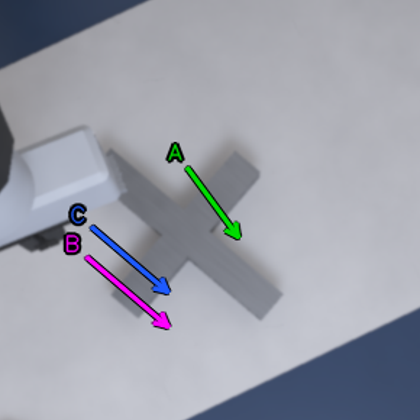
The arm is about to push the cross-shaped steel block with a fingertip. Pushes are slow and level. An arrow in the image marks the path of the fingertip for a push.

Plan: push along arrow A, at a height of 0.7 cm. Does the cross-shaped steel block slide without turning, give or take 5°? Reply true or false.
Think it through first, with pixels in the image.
The push goes from (187, 168) to (238, 236).
In the image, it goes mostly down.
The center of mass is at (186, 235).
The push's line passes right of the center of mass.
Pushing down, right of the center of mass, turns it clockwise.
Answer: false
